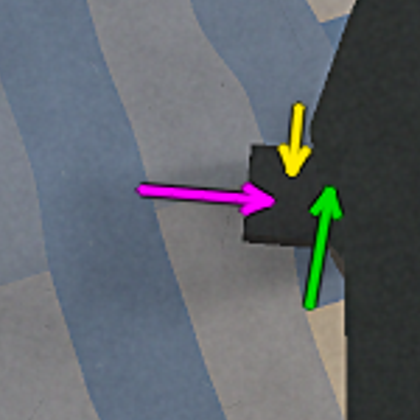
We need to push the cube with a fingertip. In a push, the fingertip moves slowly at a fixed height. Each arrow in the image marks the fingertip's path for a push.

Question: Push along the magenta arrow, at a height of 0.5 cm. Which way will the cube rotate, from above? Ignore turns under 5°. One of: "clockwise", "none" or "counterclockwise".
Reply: none

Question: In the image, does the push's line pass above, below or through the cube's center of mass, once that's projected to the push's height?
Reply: Through it

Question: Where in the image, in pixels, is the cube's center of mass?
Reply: [290, 198]

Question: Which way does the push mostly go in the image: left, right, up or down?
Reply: right

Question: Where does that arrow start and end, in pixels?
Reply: From [142, 189] to [268, 200]
